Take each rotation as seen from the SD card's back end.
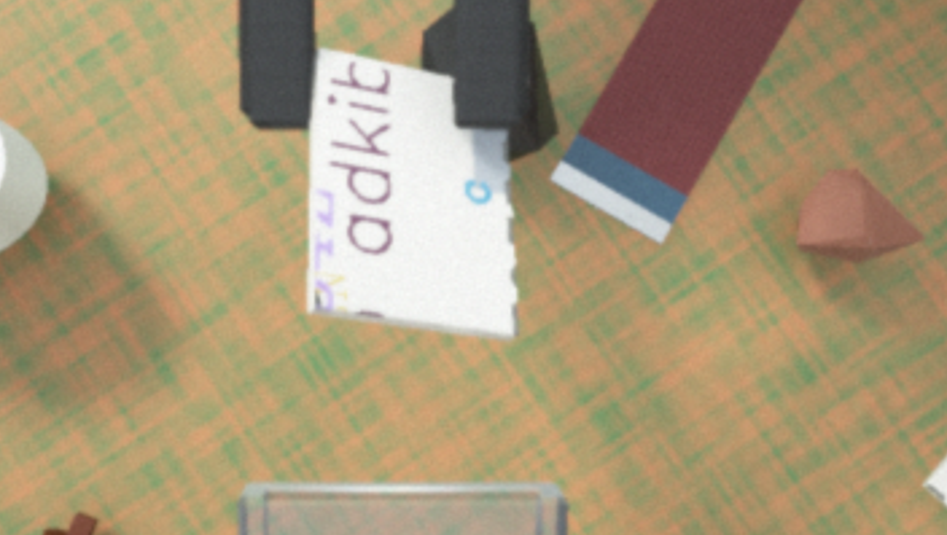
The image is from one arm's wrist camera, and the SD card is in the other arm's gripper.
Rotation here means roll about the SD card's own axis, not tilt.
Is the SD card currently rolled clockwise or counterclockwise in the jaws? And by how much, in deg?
22 deg counterclockwise

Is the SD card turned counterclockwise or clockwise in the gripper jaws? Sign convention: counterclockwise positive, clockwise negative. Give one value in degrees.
22
